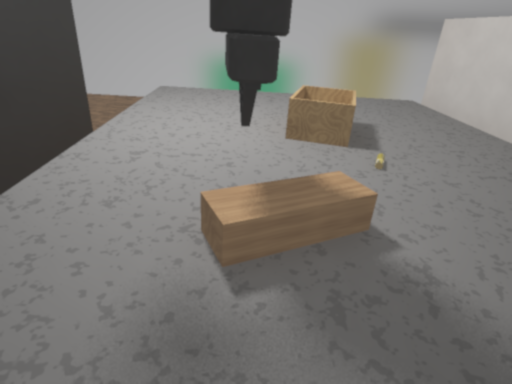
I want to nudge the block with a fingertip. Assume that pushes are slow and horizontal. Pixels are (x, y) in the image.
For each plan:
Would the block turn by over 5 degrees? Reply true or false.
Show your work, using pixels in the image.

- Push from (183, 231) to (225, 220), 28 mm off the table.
Center of mass: (289, 211)
The line of the push goes through the center of mass.
That leaves almost no lever to turn it.
Answer: false
